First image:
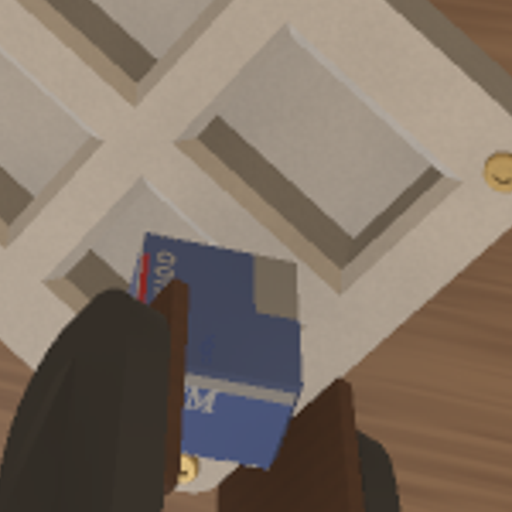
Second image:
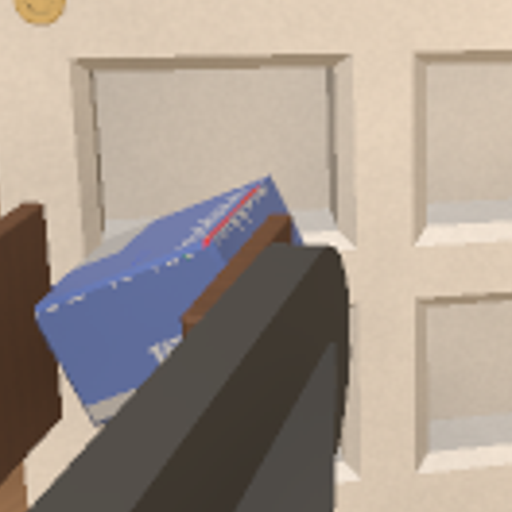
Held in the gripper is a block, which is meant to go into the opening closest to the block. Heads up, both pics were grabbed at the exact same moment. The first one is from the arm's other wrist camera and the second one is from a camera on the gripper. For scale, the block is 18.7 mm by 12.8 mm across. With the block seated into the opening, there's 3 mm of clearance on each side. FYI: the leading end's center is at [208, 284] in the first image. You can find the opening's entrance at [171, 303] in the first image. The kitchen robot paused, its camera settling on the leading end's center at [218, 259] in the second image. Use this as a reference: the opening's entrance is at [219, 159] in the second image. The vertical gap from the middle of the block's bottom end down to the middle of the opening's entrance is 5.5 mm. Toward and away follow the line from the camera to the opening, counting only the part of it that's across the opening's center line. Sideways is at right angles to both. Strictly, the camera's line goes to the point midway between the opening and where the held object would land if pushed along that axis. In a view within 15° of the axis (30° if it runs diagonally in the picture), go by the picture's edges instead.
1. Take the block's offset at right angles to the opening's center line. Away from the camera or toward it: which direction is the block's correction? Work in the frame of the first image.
Away from the camera.
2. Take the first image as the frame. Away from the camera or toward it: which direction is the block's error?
Toward the camera.
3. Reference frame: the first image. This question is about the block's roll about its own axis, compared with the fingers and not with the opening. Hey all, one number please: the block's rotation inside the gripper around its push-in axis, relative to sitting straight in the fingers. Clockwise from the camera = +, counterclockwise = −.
-24°
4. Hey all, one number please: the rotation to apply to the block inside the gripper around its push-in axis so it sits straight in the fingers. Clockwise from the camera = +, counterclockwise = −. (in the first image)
24°
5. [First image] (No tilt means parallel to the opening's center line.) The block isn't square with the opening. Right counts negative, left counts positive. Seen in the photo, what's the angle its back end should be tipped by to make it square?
18°
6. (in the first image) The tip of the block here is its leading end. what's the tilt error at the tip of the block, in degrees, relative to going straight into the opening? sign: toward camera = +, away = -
+4°
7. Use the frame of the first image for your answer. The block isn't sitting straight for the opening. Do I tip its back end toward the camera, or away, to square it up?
Toward
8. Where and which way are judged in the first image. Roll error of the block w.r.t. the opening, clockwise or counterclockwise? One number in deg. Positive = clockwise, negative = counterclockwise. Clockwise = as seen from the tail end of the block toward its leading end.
-24
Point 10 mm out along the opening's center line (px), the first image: [146, 344]
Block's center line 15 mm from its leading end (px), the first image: [205, 375]
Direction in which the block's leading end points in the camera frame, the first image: [-0.01, -0.46, 0.89]
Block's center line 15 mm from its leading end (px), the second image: [172, 311]
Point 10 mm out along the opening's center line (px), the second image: [224, 185]
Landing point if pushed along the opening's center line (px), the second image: [216, 243]
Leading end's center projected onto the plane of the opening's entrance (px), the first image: [220, 263]
